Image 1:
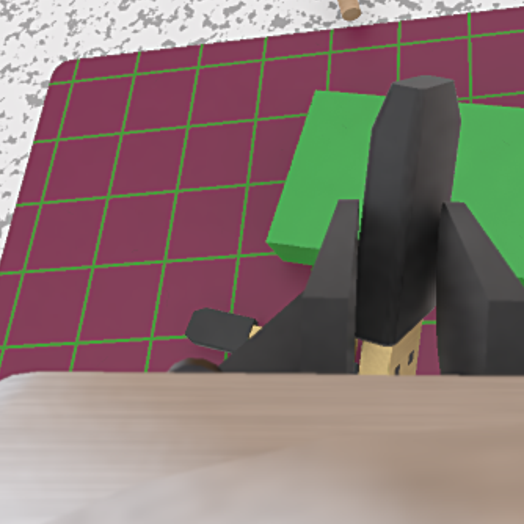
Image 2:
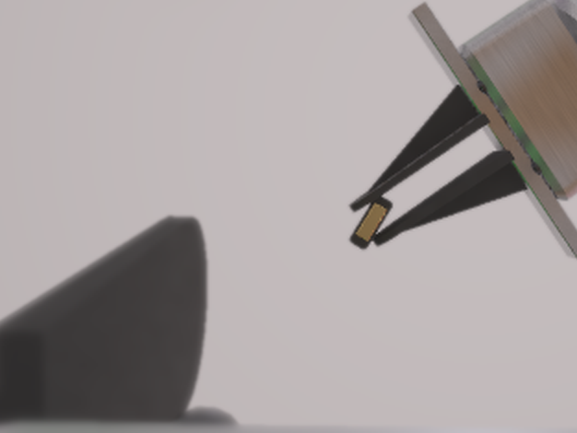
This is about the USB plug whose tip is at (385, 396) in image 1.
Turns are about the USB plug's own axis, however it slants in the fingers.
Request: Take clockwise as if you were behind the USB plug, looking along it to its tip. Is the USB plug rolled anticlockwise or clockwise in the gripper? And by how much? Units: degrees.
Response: clockwise, 24°
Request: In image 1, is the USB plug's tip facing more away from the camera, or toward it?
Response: away
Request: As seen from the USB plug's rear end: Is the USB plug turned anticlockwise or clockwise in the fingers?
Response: clockwise
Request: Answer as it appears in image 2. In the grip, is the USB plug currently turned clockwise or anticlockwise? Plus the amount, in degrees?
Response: anticlockwise, 24°
